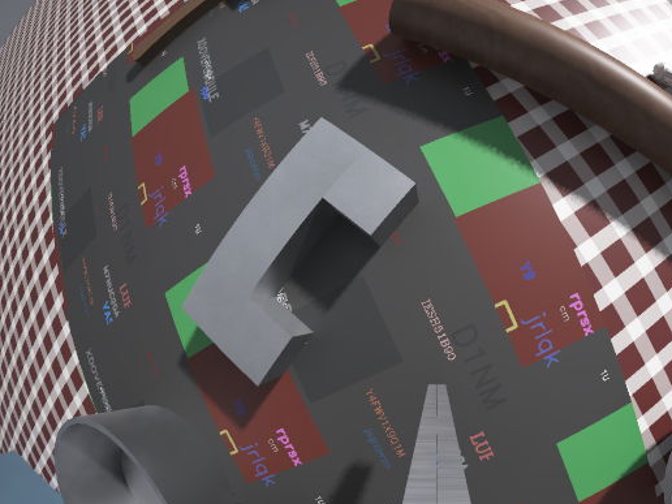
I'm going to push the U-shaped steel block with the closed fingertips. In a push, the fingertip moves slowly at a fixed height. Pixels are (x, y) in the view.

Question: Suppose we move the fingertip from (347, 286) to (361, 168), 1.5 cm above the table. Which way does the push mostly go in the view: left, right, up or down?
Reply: up

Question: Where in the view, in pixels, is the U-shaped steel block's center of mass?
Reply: (288, 245)

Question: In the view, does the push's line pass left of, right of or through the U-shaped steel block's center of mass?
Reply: Right of it

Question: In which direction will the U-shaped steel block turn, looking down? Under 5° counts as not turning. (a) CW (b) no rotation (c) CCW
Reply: c
